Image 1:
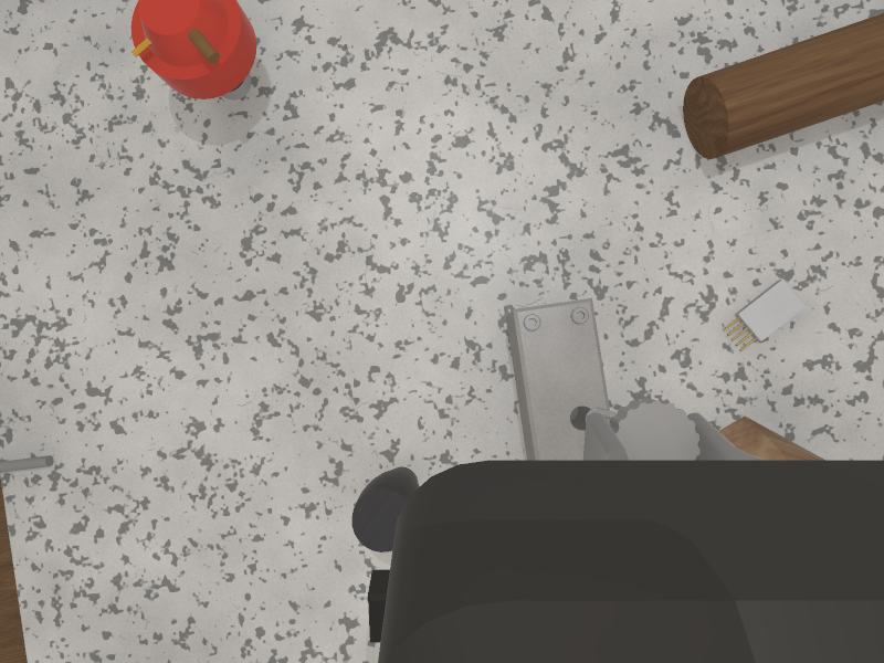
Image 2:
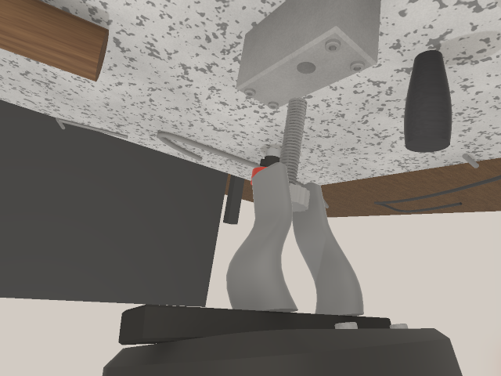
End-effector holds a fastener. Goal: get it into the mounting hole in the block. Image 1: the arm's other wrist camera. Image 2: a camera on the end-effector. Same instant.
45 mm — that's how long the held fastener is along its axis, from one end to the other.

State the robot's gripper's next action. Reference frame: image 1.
Swing the fastener's rear end 2.5 deg left, pivoting on its tip. Shift the fastener 1 mm left and 1 mm down in the image. Then push it straight in.

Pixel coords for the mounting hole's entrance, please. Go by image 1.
(582, 418)

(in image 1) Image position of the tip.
(597, 419)

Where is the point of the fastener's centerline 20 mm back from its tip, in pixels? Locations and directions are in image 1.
(619, 428)

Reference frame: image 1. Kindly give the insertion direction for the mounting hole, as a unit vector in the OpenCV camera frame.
[0.04, 0.05, 1.00]

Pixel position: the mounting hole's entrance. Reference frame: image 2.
(306, 68)

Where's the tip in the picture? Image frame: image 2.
(298, 101)

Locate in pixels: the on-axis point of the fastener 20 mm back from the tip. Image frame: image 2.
(291, 145)

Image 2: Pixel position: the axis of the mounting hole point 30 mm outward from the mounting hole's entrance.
(298, 131)

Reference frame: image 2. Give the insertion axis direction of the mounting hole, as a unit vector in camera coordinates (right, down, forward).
[0.15, -0.96, 0.23]

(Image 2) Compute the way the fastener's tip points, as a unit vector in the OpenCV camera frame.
[0.17, -0.95, 0.26]

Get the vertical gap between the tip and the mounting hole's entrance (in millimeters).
17

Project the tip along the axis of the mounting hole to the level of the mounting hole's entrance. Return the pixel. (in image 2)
(302, 67)

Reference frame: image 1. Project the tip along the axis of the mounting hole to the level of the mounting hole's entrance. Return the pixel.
(585, 414)
